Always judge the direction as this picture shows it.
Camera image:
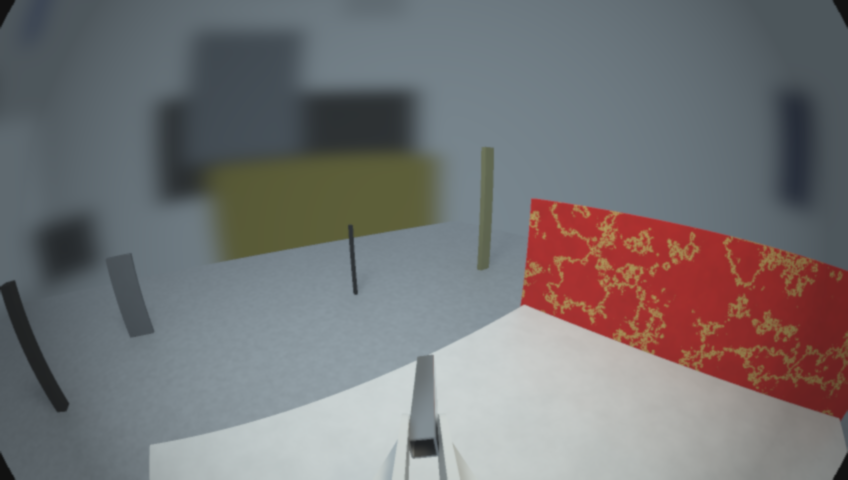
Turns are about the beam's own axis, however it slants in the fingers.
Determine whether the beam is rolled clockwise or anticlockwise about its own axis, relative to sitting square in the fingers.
Anticlockwise
